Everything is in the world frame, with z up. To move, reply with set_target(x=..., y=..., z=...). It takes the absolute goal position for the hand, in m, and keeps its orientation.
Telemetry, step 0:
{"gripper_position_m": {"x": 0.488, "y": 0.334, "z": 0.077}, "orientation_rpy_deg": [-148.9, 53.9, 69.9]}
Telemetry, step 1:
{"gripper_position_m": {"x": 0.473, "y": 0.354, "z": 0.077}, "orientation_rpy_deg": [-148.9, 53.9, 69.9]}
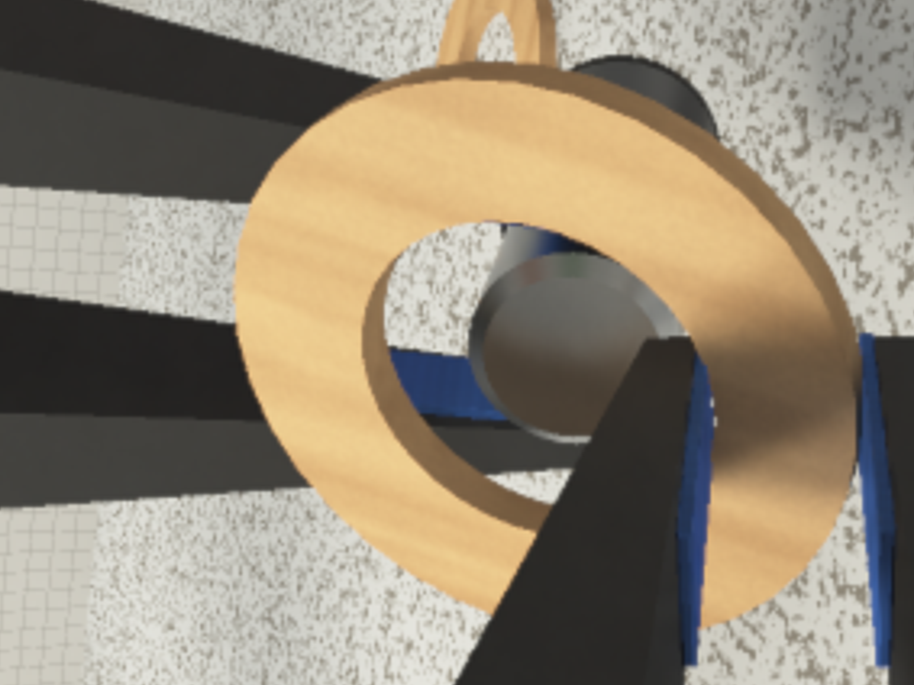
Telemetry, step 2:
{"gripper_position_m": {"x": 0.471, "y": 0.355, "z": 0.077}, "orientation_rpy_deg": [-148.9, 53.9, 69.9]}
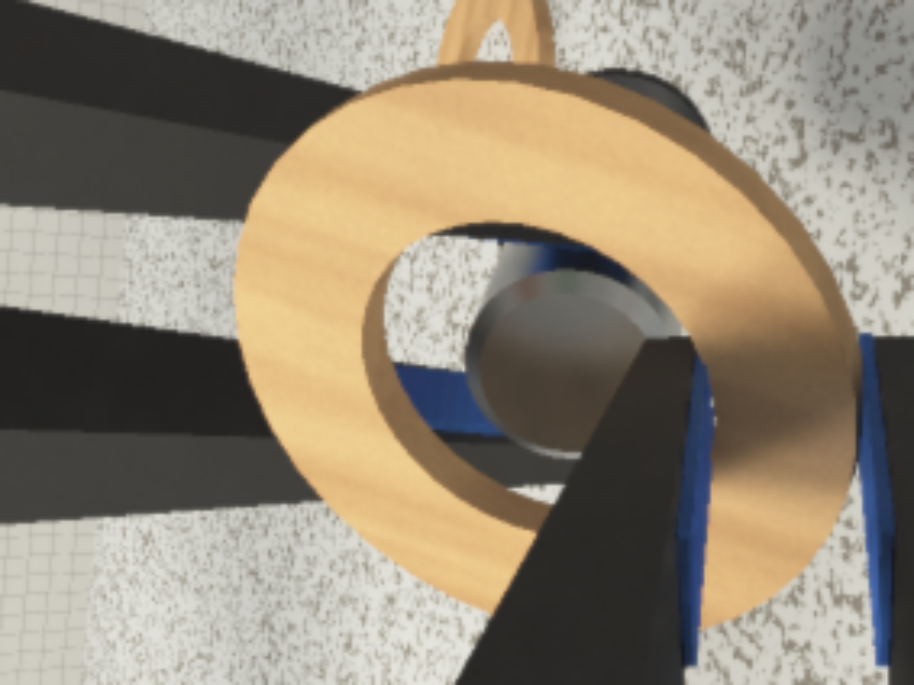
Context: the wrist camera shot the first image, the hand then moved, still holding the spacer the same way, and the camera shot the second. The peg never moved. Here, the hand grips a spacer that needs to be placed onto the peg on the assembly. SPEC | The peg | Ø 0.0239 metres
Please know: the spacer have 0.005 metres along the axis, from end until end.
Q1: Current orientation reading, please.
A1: [-148.9, 53.9, 69.9]
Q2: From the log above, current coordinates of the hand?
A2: {"x": 0.471, "y": 0.355, "z": 0.077}
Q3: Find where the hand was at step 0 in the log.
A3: {"x": 0.488, "y": 0.334, "z": 0.077}
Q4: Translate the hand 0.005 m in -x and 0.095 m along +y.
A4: set_target(x=0.466, y=0.450, z=0.077)
